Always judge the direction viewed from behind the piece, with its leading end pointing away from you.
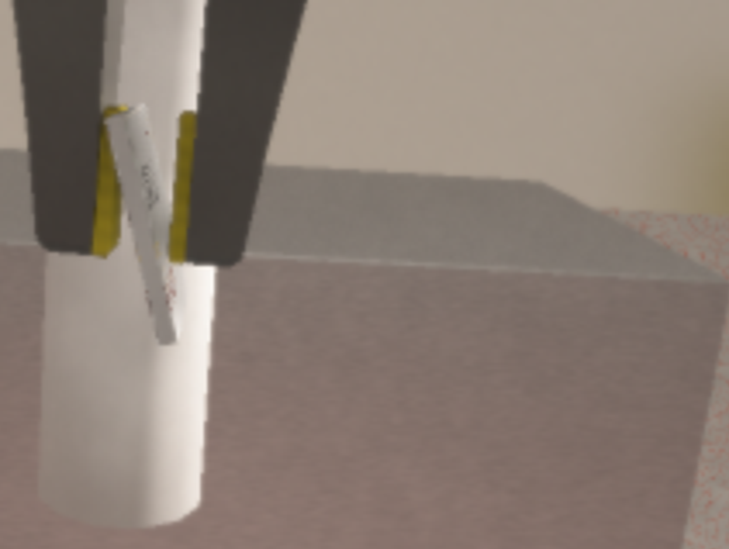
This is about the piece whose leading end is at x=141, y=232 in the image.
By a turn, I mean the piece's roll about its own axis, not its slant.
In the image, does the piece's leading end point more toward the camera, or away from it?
toward
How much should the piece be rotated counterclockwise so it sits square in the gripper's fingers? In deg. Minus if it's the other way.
17.5
